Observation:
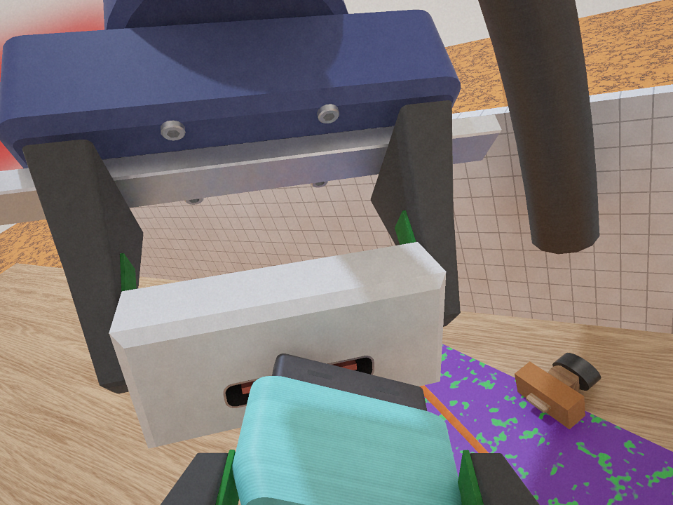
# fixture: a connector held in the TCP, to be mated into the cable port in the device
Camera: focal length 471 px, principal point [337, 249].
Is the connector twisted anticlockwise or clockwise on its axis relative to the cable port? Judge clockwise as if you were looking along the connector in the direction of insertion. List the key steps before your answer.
Across its leading end, its midline runs from [275, 360] to [420, 396]
Matched to the cable port, that would run from [273, 381] to [426, 376]
So it's rolled about 20° clockwise
Answer: Clockwise

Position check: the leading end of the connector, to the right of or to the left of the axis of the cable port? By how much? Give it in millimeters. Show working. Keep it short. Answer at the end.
Leading end at [349, 378], cable port at [301, 381]
Gap along the axis ≈ 4.8 mm
Pushed straight in, it lands at [342, 362]
Its miss has a component of 45.3 px to the right
Scale that way ≈ 5.22 px/mm
Offset = 45.3 / 5.22 = 8.7 mm
Answer: 8.7 mm right

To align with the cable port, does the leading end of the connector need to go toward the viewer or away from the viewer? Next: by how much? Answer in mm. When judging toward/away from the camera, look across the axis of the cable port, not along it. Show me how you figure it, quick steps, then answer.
Leading end at [349, 378], cable port at [301, 381]
Gap along the axis ≈ 4.8 mm
Pushed straight in, it lands at [342, 362]
Its miss has a component of 3.9 px toward the viewer
Scale that way ≈ 3.97 px/mm
Offset = 3.9 / 3.97 = 1.0 mm
Answer: 1.0 mm away

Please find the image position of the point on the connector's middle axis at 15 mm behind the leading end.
[350, 447]

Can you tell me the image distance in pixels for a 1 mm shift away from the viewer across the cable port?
4.0

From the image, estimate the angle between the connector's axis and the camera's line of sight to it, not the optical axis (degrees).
44

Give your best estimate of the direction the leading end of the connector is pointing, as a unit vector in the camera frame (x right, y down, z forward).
[0.01, -0.48, 0.88]

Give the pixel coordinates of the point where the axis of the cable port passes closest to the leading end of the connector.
[306, 398]

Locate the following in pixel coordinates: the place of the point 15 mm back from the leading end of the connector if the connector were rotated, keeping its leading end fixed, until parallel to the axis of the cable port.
[374, 442]
